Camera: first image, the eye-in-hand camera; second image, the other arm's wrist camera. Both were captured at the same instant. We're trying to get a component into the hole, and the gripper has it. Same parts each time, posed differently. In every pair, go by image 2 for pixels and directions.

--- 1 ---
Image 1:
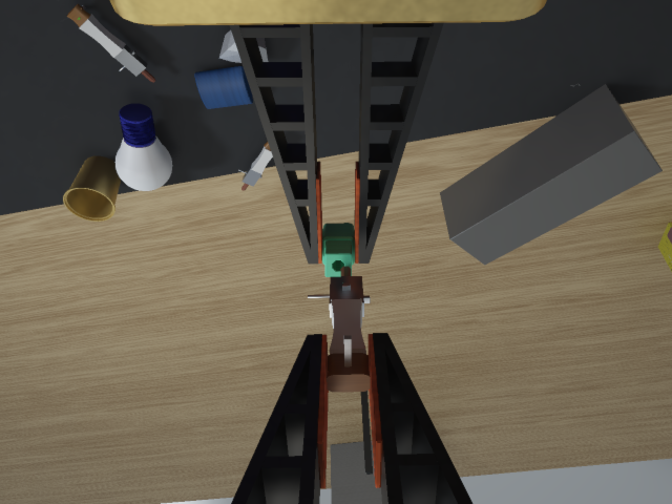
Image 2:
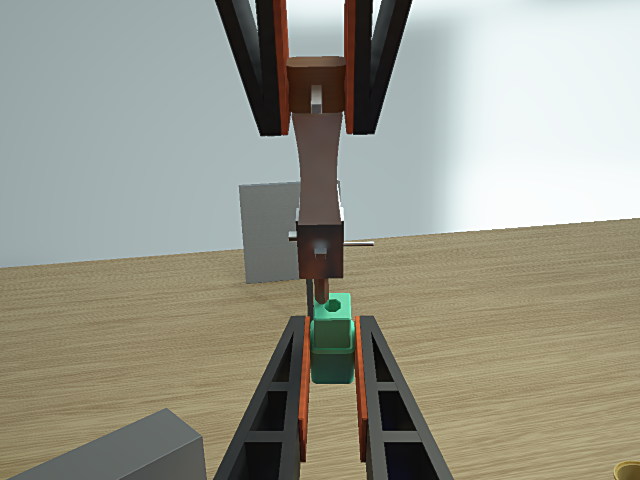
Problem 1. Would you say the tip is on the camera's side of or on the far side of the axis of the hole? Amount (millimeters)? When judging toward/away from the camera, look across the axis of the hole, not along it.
far side, 1 mm
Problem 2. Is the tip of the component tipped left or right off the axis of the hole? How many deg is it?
0 degrees
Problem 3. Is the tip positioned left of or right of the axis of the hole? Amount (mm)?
left, 3 mm
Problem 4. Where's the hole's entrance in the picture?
(332, 305)
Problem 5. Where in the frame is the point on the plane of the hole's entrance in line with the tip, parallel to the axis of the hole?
(321, 302)
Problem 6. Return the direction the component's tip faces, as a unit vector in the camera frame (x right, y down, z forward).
[0.01, 0.78, 0.63]
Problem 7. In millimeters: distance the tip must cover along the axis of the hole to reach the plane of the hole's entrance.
1 mm

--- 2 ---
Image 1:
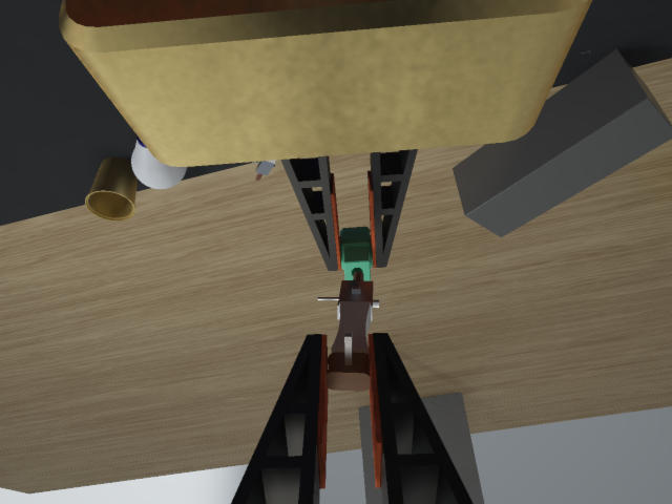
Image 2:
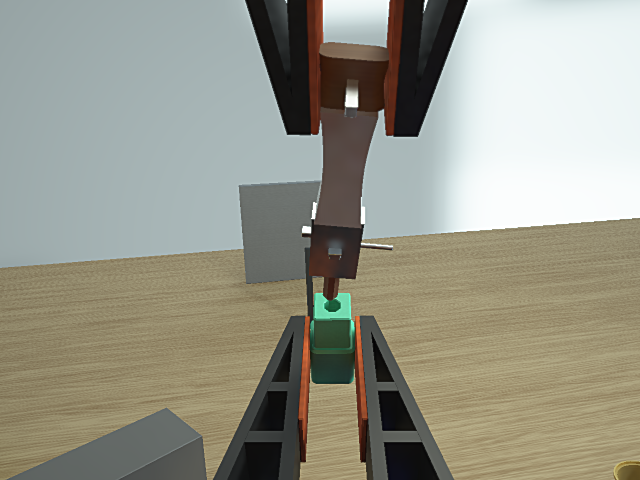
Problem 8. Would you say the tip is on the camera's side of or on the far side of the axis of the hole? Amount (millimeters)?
camera's side, 4 mm
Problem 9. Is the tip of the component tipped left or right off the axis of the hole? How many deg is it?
left, 4 degrees
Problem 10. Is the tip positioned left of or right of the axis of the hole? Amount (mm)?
left, 1 mm
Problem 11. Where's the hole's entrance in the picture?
(332, 305)
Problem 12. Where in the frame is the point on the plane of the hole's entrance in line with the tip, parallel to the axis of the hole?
(330, 314)
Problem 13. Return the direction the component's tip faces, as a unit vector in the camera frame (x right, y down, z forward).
[-0.06, 0.70, 0.71]
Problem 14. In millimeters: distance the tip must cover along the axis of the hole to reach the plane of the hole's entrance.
7 mm

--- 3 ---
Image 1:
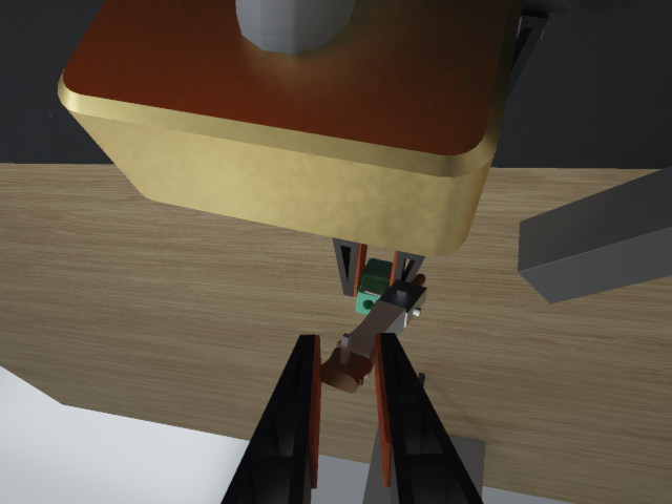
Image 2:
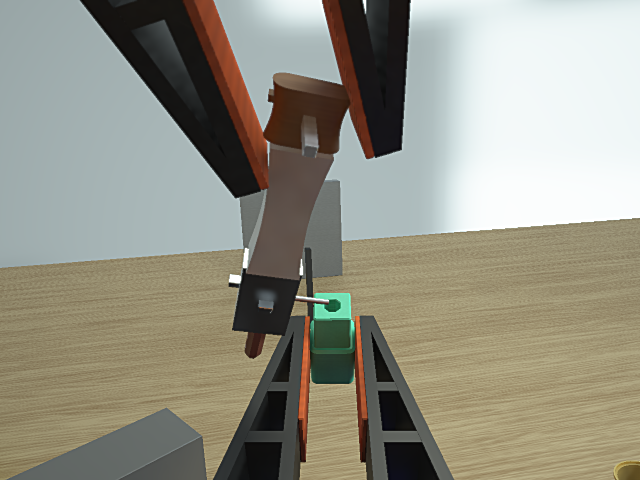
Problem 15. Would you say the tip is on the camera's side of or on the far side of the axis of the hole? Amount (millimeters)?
camera's side, 21 mm
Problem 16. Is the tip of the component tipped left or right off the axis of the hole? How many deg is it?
left, 14 degrees
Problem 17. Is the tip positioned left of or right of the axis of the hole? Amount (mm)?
left, 22 mm
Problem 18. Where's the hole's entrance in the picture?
(332, 305)
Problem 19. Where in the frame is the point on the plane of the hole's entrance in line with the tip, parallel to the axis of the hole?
(255, 372)
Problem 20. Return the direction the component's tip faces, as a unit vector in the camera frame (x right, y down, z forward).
[-0.23, 0.75, 0.62]
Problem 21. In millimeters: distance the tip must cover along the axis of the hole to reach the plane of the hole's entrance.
7 mm
